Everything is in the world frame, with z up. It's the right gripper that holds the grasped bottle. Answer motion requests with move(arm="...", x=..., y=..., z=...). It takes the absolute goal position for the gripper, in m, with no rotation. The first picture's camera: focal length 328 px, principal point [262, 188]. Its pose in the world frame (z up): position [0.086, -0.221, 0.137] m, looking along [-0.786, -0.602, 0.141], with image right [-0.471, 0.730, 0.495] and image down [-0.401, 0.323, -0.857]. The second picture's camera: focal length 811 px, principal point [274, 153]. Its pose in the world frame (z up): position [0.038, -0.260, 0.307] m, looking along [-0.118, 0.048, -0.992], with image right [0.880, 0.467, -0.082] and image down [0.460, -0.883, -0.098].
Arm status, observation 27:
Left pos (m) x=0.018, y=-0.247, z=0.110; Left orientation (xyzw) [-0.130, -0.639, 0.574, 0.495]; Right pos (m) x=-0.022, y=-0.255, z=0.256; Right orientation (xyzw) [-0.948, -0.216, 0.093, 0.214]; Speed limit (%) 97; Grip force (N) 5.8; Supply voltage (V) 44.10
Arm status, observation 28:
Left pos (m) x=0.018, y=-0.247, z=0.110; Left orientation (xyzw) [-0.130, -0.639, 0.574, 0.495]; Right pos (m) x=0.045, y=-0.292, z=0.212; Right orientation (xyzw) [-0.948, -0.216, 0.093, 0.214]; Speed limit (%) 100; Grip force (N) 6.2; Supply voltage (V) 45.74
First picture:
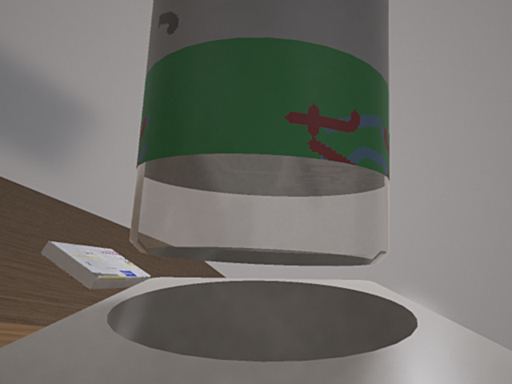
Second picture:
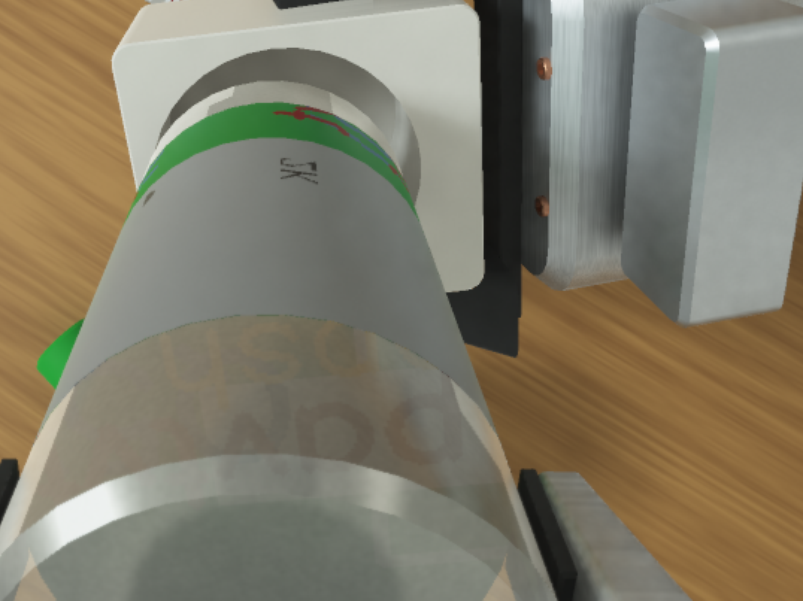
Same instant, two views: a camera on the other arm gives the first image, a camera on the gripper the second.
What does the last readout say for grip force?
6.2 N

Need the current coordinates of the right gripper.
x=0.045, y=-0.292, z=0.212

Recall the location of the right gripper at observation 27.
x=-0.022, y=-0.255, z=0.256

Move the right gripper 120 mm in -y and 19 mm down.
move(arm="right", x=0.045, y=-0.412, z=0.193)

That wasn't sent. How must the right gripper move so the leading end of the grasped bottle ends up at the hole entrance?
move(arm="right", x=0.044, y=-0.286, z=0.203)
